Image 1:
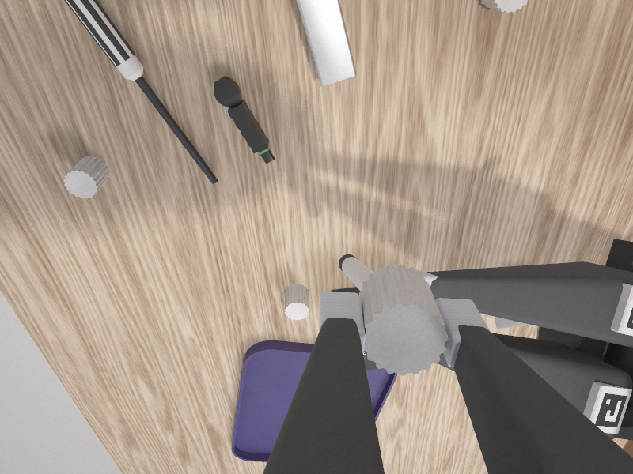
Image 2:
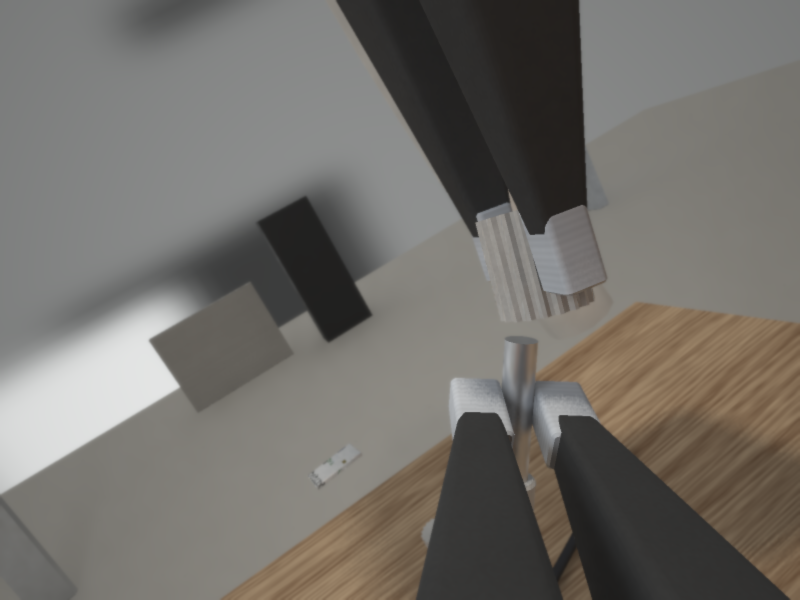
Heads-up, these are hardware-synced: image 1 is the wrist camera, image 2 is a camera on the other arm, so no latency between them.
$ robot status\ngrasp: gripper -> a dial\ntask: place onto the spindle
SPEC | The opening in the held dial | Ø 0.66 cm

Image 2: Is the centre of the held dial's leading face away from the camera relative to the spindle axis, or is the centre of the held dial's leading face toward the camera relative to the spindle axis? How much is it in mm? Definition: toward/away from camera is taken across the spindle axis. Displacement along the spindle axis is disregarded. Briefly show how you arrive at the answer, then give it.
Image 2: leading end at (546, 309), spindle at (521, 339)
Image 1: leading end at (394, 295), spindle at (408, 319)
Let g be the gap along the axis, d the offset away from image 2's camera, and s the offset to the right in image 2
s ≈ 4.4 mm
In image 2 it looks 6.7 mm out along the axis: 0.97 g + 0.24 d - 0.01 s = 6.7
In image 1 it looks -6.9 mm out along the axis: 0.42 g - 0.88 d - 0.21 s = -6.9
Solving: g = 4.7 mm, d = 9.0 mm
=> Away, 9.0 mm

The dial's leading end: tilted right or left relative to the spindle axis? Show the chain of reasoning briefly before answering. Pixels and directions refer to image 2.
Leading end at (546, 309)
10 mm back along its center line: (534, 262)
If it were straight, that would be at (550, 260)
The difference has a component of 15.6 px left
At about 5.14 px/mm, that's 15.6 / 5.14 = 3.0 mm
Its back end leans asin(3.0 / 10) = 17° that way, so its leading end points right
=> Right

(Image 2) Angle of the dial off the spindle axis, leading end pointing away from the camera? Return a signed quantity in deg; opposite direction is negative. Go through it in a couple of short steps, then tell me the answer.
If it were straight, the dial would be seen about 79° from end-on
It's seen about 81° from end-on
Its back end leans 81 - 79 = 2° away from the camera, so its leading end points toward the camera
=> -2
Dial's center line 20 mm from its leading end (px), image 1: (404, 338)
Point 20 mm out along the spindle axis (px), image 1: (435, 345)
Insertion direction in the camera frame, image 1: [-0.09, -0.09, 0.99]
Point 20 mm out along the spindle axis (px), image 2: (528, 235)
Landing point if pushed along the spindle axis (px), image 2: (544, 331)
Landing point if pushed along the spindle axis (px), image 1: (389, 291)

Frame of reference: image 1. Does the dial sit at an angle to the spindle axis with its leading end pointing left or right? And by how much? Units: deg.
Right, 10°

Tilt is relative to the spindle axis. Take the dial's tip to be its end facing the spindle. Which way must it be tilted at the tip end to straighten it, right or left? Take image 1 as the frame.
left
